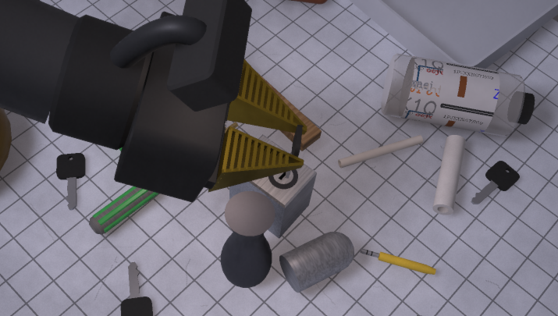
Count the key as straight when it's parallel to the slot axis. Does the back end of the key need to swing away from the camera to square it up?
No
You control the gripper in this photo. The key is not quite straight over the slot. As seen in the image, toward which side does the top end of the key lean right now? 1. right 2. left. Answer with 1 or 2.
1
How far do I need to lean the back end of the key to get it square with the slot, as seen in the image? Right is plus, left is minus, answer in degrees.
-3.9°
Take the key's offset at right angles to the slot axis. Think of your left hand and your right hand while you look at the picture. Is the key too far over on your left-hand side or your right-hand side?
It's too far over on the right-hand side.
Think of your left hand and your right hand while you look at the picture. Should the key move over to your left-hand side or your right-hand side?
It should move over to the left-hand side.
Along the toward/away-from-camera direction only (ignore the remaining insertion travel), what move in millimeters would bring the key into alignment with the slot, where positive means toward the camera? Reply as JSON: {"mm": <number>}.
{"mm": -1.4}
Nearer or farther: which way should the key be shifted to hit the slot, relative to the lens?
Farther
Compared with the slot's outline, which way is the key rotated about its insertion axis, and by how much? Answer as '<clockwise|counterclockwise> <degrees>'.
counterclockwise 32.4
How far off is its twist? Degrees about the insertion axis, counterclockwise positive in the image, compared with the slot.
+32.4
